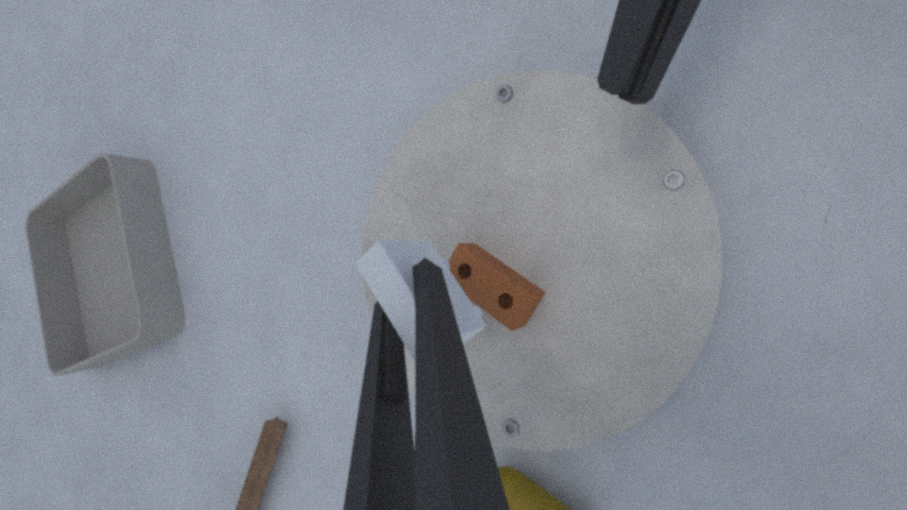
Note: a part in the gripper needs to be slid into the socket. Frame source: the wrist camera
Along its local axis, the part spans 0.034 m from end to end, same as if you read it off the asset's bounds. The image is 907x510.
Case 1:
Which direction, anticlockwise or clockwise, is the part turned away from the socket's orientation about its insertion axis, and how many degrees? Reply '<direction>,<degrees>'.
clockwise,20.1

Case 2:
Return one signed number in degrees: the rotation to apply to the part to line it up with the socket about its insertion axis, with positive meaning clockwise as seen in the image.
-20.1
